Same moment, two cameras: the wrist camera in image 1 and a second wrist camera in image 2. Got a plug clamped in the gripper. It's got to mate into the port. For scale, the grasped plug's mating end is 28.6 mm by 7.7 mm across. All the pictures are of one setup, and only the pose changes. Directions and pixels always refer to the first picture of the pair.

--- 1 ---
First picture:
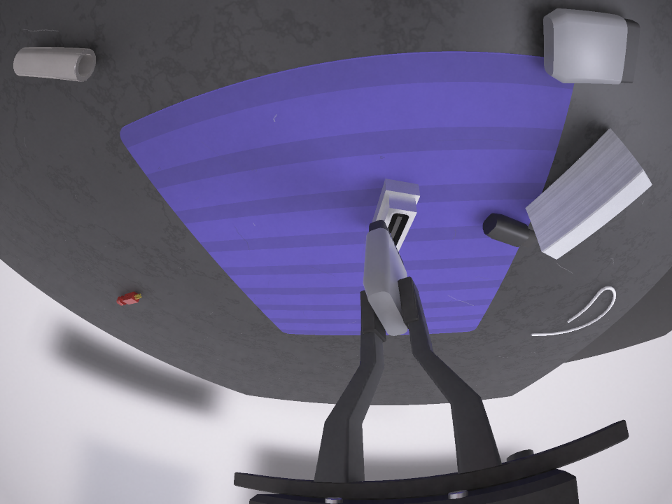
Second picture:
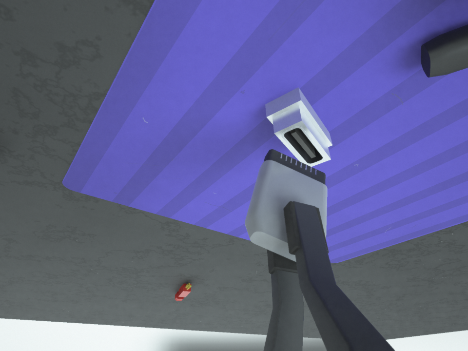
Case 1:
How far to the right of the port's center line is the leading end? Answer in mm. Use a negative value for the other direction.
-4
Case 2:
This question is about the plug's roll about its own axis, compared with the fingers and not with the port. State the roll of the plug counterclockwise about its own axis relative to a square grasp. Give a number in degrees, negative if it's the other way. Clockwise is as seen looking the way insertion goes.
0
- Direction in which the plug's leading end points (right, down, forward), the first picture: [0.12, -0.57, 0.81]
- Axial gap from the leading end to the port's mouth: 11 mm

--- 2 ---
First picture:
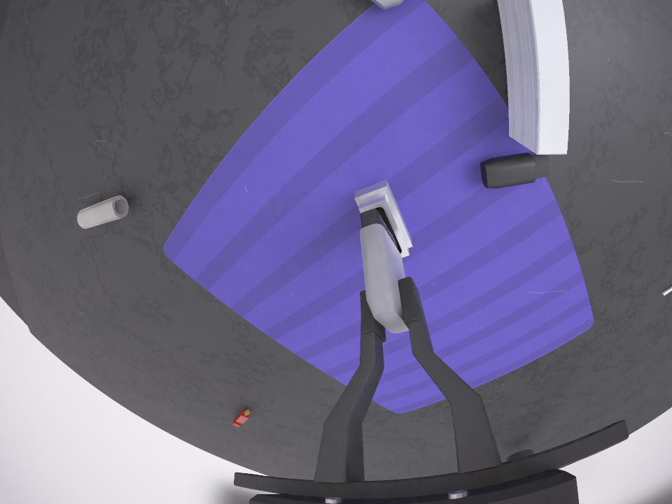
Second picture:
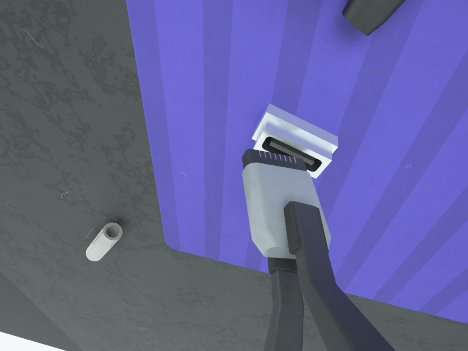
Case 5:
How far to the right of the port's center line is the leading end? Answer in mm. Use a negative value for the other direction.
-3
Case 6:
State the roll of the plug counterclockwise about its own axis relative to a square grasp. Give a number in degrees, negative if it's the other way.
0
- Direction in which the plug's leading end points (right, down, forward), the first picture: [-0.03, -0.81, 0.59]
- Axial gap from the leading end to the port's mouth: 9 mm

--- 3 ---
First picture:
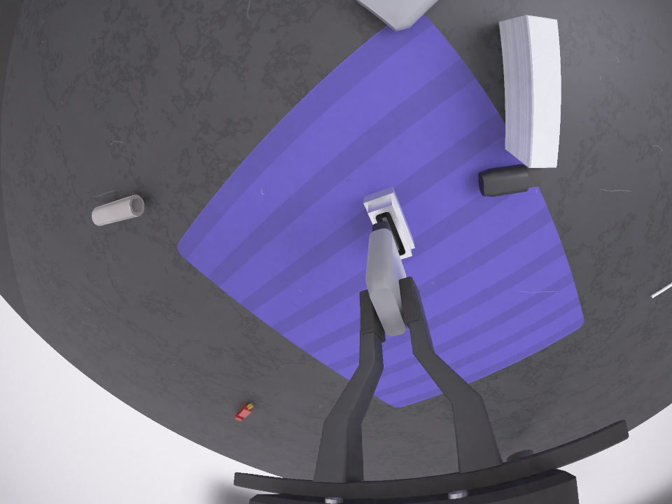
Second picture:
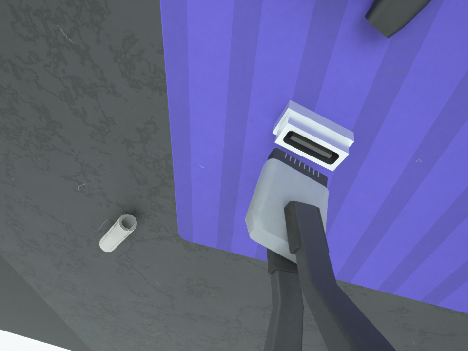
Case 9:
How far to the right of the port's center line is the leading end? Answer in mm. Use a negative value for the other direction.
-2
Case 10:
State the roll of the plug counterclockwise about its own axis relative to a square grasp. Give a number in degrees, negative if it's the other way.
-4
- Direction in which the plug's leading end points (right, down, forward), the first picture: [0.14, -0.53, 0.83]
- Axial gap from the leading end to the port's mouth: 19 mm

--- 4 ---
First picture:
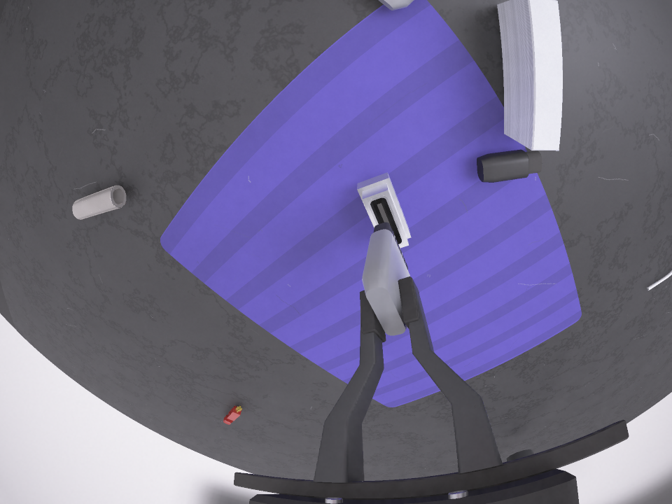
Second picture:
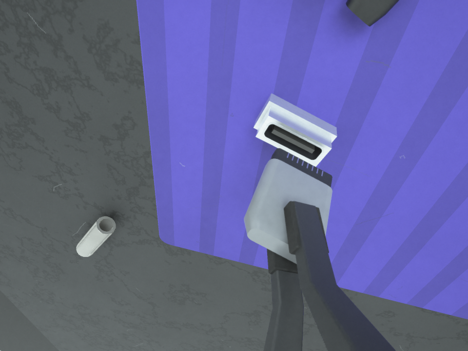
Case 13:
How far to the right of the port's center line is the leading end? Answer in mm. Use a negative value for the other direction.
1
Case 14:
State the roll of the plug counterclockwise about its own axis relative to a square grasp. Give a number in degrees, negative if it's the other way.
0
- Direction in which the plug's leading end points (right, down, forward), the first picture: [0.20, -0.51, 0.83]
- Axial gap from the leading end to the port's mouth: 14 mm

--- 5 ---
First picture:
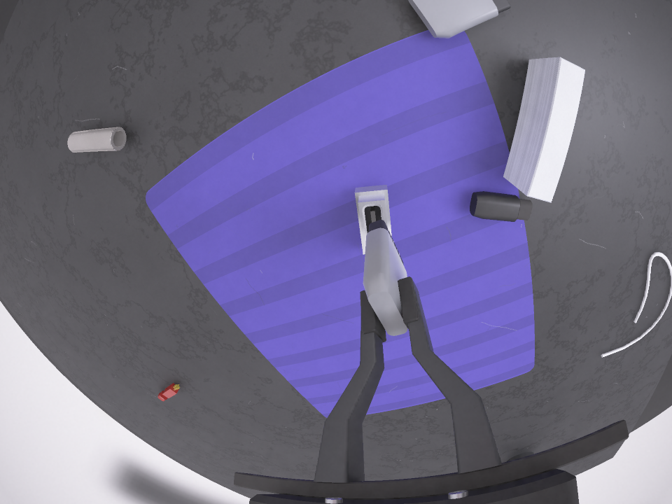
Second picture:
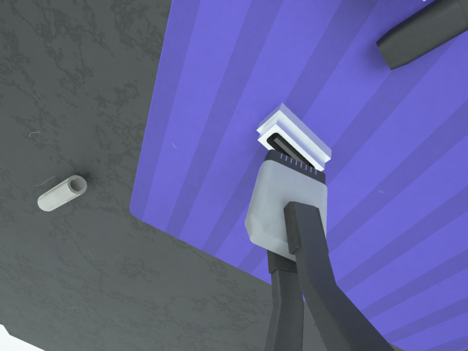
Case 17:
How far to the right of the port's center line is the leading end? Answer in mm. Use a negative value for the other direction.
6
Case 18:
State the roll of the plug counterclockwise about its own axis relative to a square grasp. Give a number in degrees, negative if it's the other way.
0
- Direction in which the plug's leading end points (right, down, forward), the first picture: [0.12, -0.57, 0.81]
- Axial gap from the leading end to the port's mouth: 16 mm

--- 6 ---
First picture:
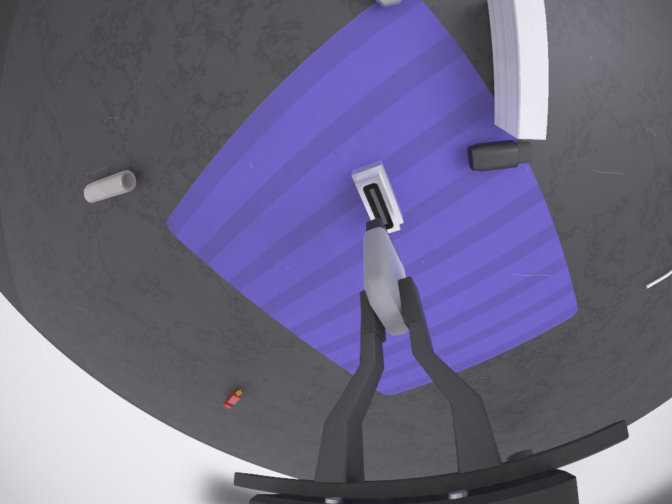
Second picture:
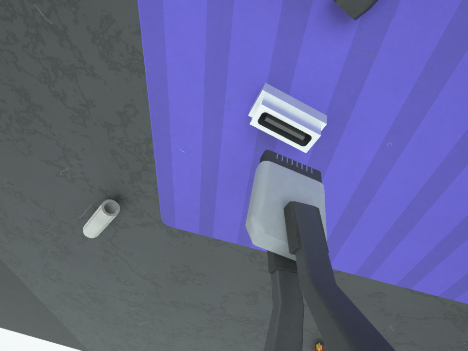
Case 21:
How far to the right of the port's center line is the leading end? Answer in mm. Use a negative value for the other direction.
2
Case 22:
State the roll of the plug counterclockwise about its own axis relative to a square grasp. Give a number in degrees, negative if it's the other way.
0
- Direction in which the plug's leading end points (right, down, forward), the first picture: [0.08, -0.61, 0.79]
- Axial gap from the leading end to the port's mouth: 25 mm
